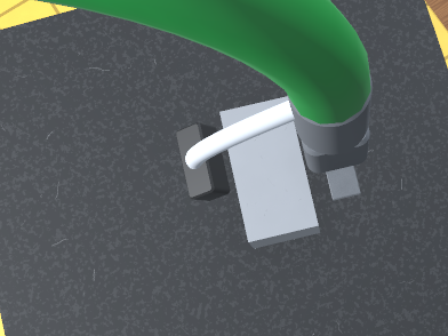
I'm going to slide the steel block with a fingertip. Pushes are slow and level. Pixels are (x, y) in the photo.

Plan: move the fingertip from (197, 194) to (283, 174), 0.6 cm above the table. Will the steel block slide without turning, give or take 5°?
Yes.
